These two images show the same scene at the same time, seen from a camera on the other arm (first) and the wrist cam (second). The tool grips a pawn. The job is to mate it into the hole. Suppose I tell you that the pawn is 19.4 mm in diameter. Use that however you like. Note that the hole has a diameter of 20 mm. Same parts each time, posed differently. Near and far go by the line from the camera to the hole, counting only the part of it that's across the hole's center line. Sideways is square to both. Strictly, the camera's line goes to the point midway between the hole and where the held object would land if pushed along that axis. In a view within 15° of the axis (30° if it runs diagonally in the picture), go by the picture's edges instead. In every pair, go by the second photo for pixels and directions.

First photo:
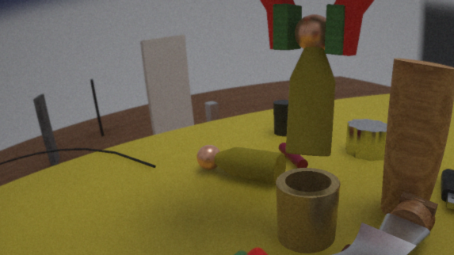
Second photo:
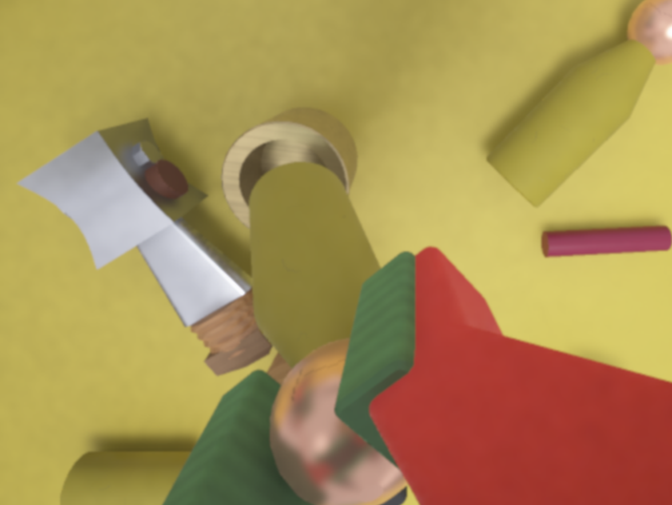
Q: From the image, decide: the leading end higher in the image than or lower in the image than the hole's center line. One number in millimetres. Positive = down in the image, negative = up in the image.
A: 1.7
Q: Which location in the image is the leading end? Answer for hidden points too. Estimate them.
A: (299, 205)
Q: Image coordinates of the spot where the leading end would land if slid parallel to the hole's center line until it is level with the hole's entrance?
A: (308, 191)
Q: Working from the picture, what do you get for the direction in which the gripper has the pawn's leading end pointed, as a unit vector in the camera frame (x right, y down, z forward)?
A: [-0.33, -0.46, 0.82]

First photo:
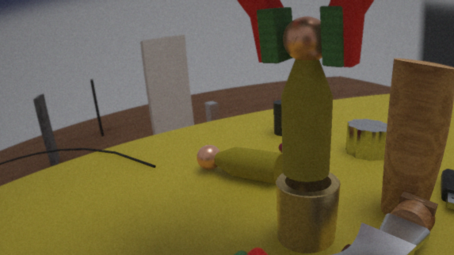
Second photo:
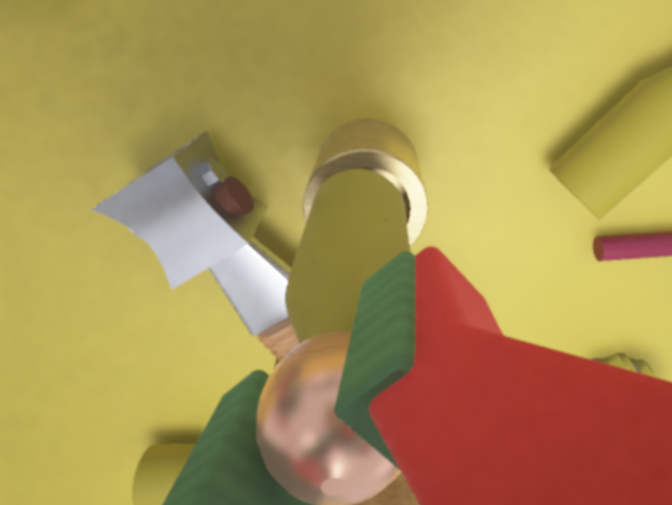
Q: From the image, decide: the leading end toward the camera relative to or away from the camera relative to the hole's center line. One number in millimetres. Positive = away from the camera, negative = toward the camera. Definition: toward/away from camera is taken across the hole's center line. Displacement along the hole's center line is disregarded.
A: -1.6
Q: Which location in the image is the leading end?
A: (359, 212)
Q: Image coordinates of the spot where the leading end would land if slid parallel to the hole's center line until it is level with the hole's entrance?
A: (360, 202)
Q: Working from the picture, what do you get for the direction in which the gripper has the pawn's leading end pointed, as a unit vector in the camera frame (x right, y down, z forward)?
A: [-0.09, -0.42, 0.91]

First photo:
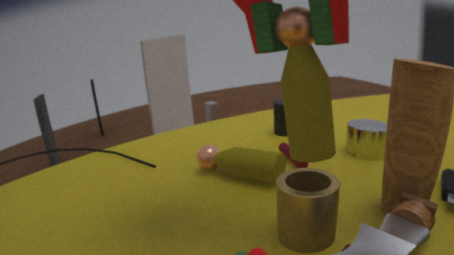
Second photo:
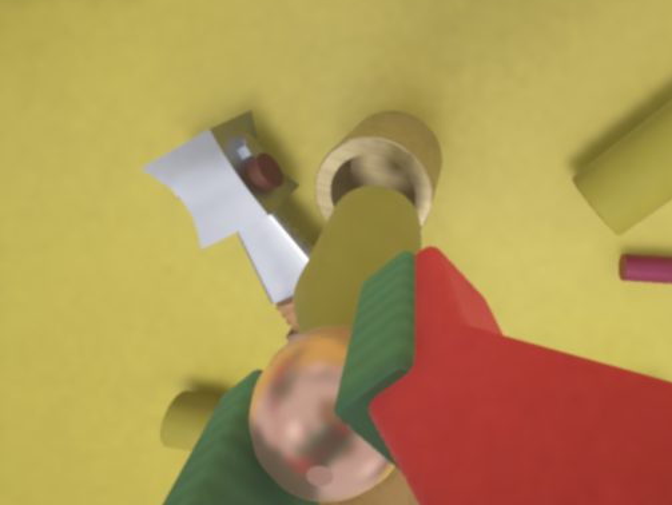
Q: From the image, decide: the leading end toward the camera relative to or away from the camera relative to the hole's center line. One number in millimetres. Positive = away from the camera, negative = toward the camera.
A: 1.7
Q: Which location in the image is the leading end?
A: (375, 228)
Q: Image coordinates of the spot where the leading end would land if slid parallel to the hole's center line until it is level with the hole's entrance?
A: (384, 209)
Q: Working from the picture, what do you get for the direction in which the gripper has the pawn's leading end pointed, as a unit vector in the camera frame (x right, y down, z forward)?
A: [-0.02, -0.34, 0.94]

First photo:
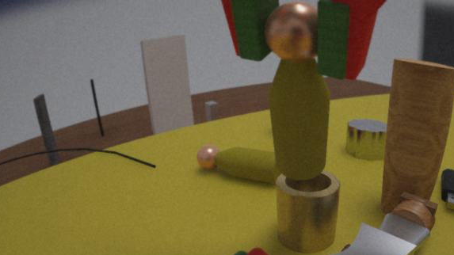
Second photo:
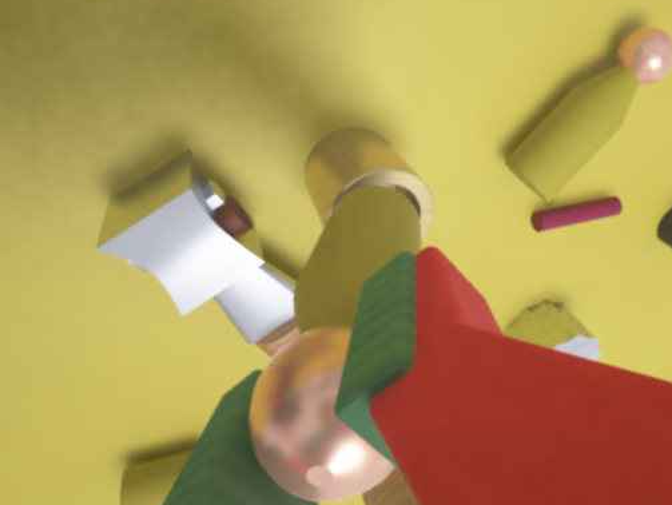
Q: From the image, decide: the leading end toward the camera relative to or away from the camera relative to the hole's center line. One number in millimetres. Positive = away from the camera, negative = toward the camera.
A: -8.2
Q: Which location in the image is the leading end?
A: (375, 228)
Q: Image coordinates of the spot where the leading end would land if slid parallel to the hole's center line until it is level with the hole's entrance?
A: (359, 201)
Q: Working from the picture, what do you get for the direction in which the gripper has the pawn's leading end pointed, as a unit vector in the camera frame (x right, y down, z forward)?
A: [-0.02, -0.34, 0.94]
